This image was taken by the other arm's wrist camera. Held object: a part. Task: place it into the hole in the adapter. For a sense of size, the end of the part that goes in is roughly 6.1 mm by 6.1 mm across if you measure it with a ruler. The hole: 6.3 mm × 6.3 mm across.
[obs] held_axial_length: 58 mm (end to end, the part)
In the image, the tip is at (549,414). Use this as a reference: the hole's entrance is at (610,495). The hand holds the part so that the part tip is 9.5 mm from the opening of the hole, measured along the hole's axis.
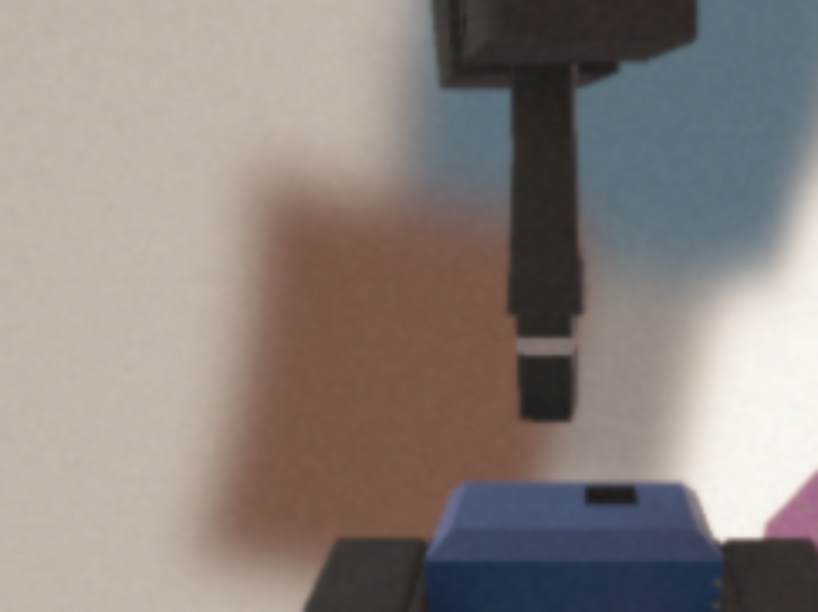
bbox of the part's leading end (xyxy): [519, 407, 577, 423]
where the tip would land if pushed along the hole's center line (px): (550,489)
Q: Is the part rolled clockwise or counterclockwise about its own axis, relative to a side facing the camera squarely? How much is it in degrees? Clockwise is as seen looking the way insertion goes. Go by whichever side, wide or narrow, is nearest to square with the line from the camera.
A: Can't tell exactly from this view: somewhere between 27 degrees clockwise and 4 degrees counterclockwise. I'd look again from closer, or from another side.
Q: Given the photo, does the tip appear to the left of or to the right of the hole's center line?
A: left
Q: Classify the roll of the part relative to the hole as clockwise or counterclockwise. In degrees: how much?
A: Unclear from this view: probably between 24 degrees clockwise and 7 degrees counterclockwise. I'd look again from closer, or from another side.
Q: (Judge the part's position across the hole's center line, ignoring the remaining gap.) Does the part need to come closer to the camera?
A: Yes.
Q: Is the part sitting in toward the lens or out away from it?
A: out
